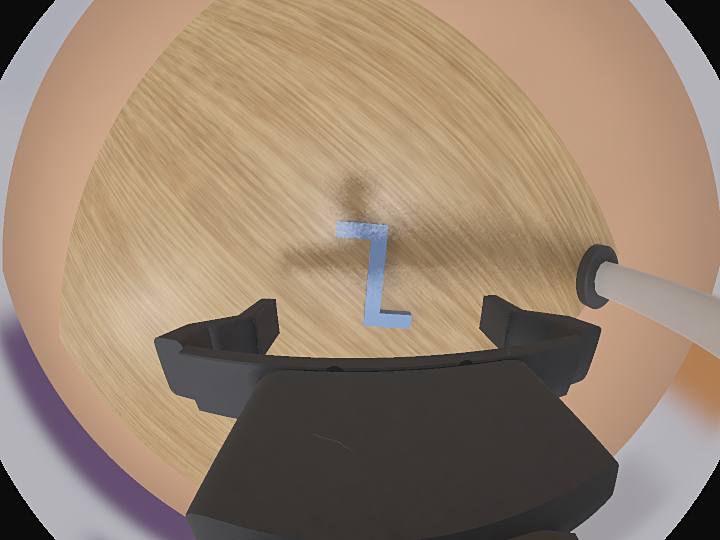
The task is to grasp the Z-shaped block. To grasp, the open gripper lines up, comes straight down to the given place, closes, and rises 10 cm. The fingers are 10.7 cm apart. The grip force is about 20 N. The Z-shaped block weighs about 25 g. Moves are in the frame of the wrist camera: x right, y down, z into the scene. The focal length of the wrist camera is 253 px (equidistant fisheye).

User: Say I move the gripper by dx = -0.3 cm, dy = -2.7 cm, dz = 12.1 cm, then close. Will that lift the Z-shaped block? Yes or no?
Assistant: Yes
